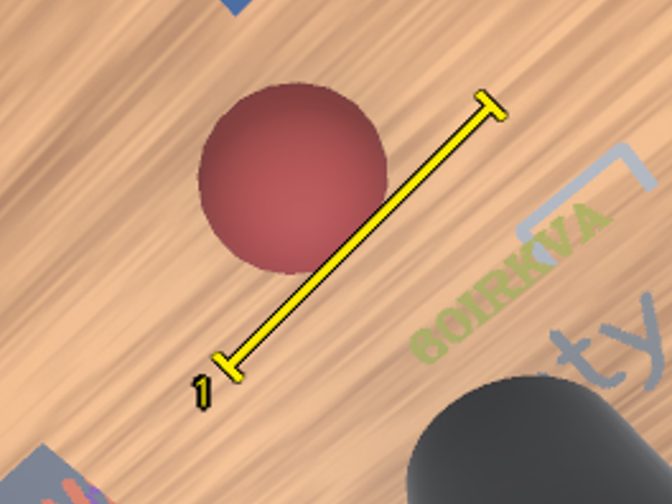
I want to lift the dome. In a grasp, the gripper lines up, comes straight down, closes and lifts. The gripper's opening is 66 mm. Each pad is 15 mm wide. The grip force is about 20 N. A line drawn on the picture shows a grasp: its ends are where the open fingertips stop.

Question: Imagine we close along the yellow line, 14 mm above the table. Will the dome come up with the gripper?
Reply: No.
